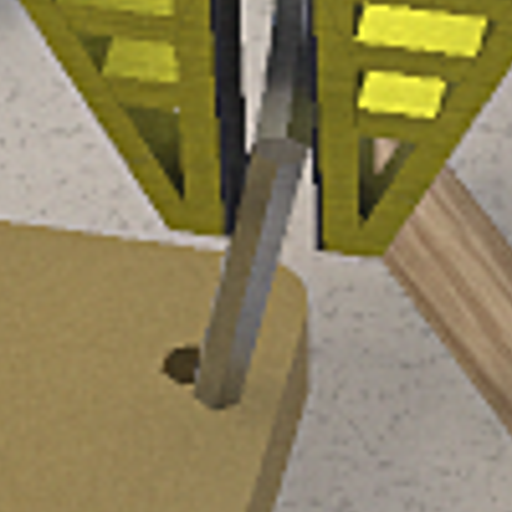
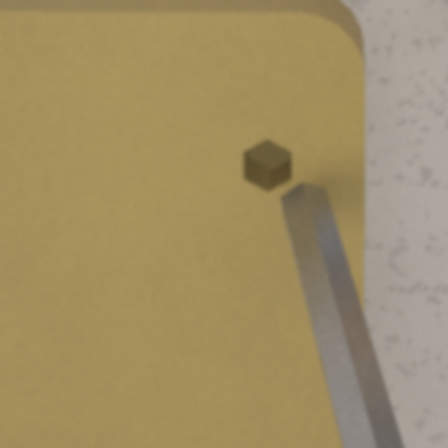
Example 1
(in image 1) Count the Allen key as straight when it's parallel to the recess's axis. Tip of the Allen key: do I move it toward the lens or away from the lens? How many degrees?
Toward the lens, 20.8°
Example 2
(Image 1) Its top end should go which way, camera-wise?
Away from the camera.
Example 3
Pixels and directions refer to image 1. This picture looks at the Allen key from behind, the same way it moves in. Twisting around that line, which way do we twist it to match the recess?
Clockwise.
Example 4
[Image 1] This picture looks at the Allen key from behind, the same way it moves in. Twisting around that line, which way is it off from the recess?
Counterclockwise.
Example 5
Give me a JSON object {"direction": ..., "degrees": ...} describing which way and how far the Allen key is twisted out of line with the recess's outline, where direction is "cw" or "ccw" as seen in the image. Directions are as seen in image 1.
{"direction": "ccw", "degrees": 6.7}
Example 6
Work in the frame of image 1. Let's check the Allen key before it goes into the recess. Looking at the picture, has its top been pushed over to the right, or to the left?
Right
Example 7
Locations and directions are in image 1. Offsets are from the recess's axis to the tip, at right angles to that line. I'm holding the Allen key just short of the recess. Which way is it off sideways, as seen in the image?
Right.
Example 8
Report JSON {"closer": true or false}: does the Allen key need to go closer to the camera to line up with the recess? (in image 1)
{"closer": false}
